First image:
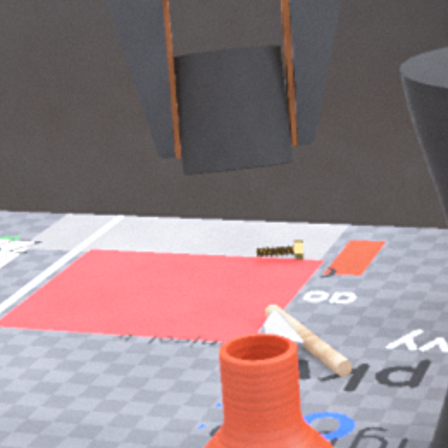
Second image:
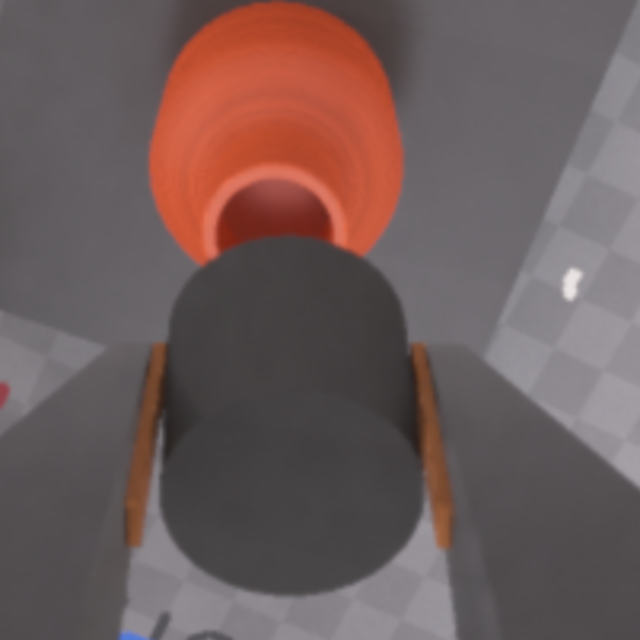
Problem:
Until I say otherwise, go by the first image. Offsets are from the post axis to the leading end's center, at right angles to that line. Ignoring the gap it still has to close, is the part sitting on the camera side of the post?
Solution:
Yes
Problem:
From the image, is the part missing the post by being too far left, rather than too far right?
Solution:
Yes
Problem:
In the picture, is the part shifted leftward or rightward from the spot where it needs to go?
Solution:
It's shifted leftward.
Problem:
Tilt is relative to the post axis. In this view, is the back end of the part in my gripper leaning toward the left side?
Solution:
Yes
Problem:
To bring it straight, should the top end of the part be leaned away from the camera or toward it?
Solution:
Lean it 14 degrees toward the camera.
